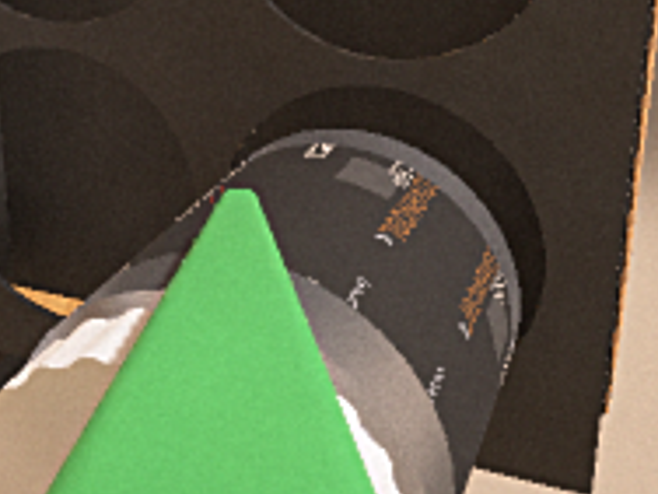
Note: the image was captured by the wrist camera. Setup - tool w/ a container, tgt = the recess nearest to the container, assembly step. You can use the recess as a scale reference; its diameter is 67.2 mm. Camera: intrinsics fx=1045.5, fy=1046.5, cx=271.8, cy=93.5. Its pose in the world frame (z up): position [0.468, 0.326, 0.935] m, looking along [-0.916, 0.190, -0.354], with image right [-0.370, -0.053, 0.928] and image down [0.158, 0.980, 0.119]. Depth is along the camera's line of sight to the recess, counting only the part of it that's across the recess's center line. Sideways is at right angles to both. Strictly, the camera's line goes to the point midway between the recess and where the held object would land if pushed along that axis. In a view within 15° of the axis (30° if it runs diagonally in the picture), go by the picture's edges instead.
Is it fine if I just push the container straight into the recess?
Yes. It's lined up and straight, so slide it straight in.

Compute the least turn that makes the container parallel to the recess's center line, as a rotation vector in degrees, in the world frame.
[0, 0, 0]

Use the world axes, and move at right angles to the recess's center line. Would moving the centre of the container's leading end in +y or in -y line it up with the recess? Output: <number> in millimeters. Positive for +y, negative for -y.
-2

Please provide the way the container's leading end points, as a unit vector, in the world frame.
[-0.99, -0.14, 0.00]

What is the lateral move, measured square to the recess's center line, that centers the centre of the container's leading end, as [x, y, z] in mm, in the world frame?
[0.2, -1.7, -0.1]
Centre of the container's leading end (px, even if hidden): (356, 280)
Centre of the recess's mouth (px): (373, 246)
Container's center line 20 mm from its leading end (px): (321, 331)
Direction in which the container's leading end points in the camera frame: [0.37, -0.29, 0.88]
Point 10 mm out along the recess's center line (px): (358, 268)
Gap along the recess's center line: 12 mm
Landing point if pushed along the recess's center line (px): (373, 254)
